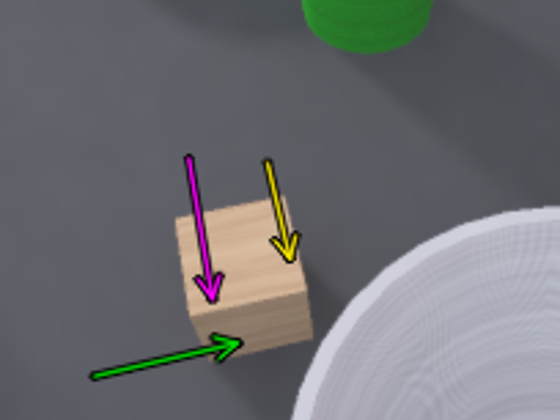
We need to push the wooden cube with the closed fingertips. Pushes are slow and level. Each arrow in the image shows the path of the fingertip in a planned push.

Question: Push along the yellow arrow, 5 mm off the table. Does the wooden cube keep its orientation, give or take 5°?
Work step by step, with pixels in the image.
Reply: The push goes from [267, 162] to [289, 258].
In the image, it goes mostly down.
The center of mass is at [246, 280]. Projected to the push's height, it's at [251, 296].
The push's line passes right of the center of mass.
Pushing down, right of the center of mass, turns it clockwise.
Answer: No
